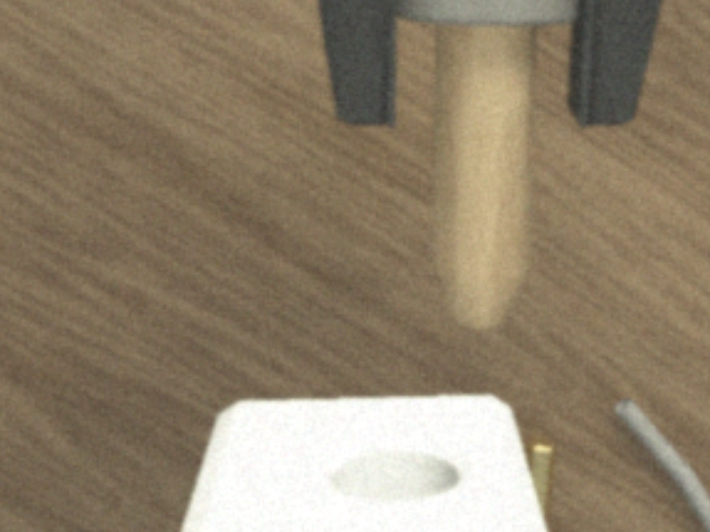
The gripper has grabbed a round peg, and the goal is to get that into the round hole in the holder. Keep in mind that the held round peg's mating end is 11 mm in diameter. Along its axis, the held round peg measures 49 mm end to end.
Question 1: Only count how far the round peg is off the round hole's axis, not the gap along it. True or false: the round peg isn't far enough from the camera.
False
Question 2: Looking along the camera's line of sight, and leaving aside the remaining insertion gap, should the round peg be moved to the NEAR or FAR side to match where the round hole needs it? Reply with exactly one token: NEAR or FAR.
NEAR
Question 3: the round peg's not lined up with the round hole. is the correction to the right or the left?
to the left
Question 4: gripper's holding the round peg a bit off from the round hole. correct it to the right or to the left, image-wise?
to the left
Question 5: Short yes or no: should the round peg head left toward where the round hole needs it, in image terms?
Yes
